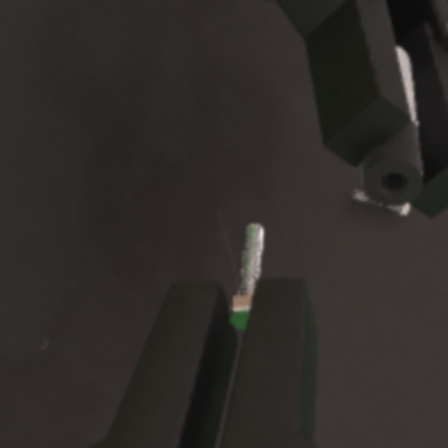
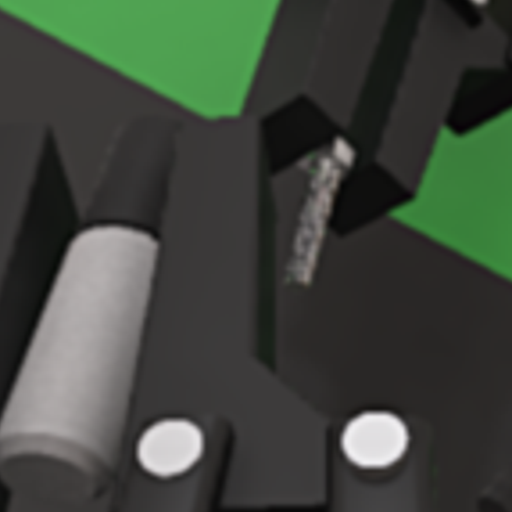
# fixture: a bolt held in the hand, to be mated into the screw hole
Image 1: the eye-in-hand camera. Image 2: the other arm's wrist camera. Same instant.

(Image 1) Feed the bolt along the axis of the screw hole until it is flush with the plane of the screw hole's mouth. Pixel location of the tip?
[255, 222]

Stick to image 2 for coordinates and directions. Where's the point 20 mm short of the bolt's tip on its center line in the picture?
[330, 161]

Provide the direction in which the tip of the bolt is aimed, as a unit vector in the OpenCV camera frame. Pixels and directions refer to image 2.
[-0.12, 0.71, -0.70]

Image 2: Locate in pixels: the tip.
[296, 286]

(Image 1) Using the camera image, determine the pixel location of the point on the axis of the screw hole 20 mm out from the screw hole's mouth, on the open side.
[399, 265]

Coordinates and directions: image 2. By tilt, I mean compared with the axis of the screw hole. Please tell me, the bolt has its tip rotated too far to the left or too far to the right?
Too far to the left.

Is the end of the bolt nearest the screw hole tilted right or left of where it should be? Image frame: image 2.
left

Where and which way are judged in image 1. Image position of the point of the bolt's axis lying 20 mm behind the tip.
[245, 311]

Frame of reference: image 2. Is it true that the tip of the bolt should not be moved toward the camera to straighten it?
No

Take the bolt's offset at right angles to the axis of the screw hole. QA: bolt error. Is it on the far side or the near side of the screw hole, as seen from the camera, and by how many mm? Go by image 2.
Far side, 18.0 mm

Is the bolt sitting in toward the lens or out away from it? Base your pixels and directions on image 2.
out

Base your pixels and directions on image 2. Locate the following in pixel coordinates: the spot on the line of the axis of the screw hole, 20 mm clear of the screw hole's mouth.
[207, 30]

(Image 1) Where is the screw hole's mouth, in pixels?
[393, 183]

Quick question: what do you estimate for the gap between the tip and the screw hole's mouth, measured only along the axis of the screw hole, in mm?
2.0 mm

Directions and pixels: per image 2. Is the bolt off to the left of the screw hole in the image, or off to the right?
It's off to the right.

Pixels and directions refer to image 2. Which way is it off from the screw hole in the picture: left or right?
Right

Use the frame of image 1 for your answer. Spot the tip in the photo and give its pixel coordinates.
[255, 230]

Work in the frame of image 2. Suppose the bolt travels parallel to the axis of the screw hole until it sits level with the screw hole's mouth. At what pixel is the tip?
[293, 299]

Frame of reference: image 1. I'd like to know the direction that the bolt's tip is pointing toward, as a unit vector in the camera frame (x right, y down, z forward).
[-0.09, -0.67, 0.74]

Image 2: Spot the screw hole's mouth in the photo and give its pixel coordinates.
[163, 152]
